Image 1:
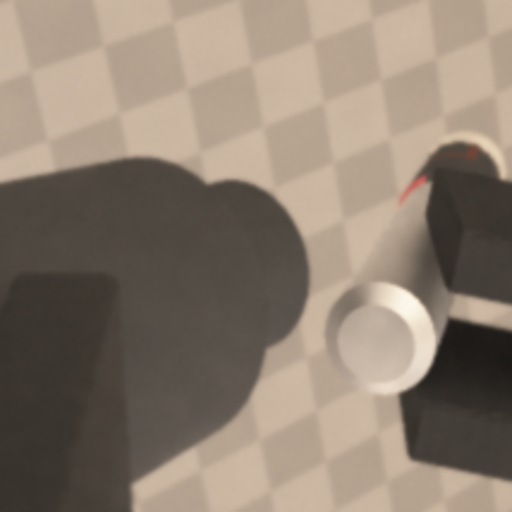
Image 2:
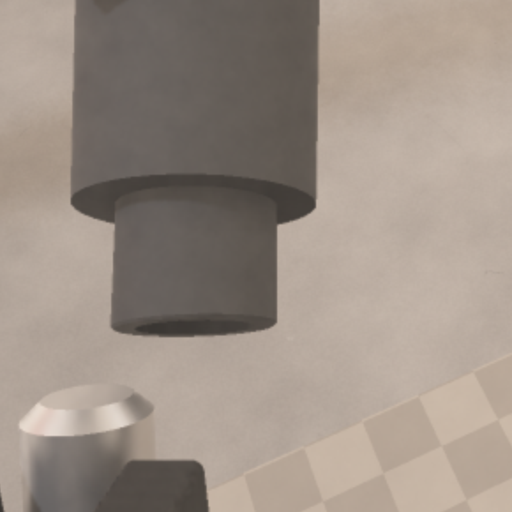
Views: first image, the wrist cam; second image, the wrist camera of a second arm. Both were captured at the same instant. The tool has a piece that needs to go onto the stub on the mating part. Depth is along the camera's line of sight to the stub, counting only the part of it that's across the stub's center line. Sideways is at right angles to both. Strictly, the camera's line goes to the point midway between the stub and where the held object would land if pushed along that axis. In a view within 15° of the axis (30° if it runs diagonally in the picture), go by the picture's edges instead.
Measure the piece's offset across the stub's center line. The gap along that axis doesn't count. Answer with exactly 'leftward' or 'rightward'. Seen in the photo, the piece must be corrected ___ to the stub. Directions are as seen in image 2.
leftward
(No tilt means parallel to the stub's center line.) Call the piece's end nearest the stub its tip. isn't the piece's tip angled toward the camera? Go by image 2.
yes
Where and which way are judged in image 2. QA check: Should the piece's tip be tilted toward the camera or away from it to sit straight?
The tip should be tilted 20° away from the camera.
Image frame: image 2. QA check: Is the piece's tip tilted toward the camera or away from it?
The tip is tilted 20° toward the camera.
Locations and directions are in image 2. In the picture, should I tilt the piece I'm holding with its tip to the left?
No
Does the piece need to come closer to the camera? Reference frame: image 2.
Yes.
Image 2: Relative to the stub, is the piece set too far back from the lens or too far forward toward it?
Too far back from the lens, 11 mm.
